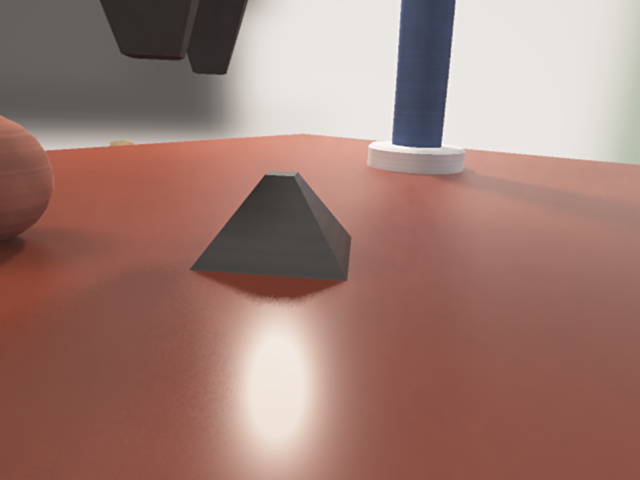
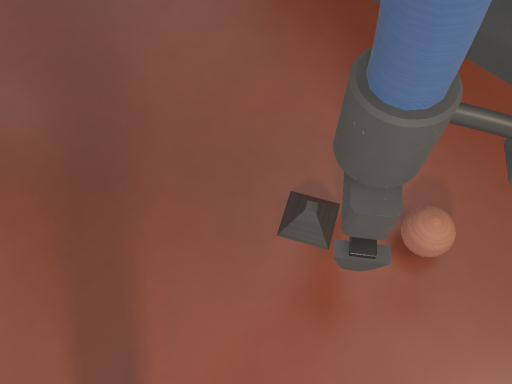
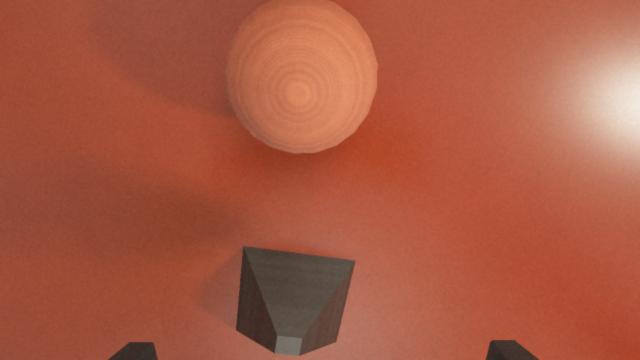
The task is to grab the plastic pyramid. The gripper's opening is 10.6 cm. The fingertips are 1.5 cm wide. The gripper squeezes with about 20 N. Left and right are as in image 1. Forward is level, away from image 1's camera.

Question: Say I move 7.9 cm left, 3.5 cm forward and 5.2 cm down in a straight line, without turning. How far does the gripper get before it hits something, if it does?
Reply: About 7.4 cm
